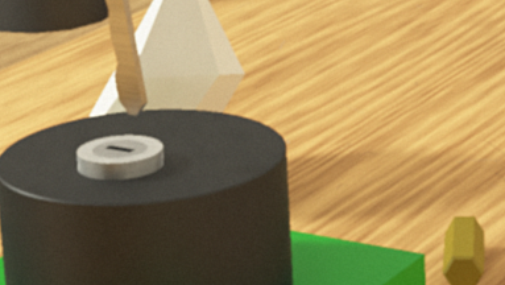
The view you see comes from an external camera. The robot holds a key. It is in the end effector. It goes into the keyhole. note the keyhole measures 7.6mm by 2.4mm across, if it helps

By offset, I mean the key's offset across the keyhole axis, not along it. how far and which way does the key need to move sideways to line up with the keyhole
4.2 mm left

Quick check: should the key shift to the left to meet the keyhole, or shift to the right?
It should shift to the left.

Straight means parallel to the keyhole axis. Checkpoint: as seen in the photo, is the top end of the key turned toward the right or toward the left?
left

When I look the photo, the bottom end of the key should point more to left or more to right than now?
left

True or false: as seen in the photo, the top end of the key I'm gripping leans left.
True

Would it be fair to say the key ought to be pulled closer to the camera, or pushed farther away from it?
pushed

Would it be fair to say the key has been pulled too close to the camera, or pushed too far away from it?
pulled

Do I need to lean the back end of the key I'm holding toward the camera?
No.

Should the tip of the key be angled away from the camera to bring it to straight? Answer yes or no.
no

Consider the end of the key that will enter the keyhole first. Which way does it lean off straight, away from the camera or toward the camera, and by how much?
Away from the camera, 7°
